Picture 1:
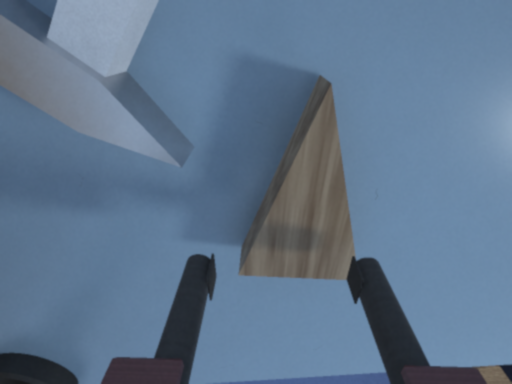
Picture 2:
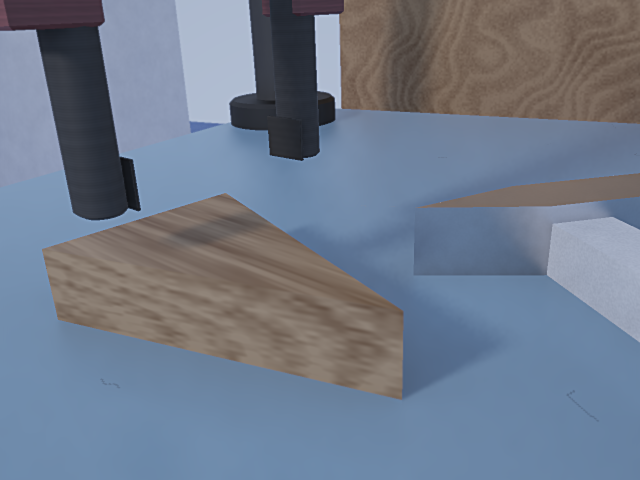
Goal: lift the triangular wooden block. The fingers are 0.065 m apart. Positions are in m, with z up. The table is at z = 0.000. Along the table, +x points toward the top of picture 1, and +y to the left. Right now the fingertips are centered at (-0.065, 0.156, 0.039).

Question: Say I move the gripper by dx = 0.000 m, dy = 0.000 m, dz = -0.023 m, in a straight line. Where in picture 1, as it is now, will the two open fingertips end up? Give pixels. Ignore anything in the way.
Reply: (222, 234) and (337, 236)

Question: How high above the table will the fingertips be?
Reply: 0.016 m

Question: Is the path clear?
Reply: No

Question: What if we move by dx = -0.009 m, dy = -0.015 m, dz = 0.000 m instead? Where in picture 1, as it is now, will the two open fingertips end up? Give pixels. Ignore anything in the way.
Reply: (246, 277) and (375, 280)

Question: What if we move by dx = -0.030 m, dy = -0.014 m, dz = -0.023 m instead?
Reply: (248, 272) and (353, 274)

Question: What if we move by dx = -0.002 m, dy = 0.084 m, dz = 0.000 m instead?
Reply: (50, 264) and (178, 267)

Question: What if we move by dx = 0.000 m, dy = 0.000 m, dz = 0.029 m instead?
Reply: (204, 319) and (369, 323)

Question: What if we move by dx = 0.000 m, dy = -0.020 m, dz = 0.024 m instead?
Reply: (255, 309) and (415, 313)
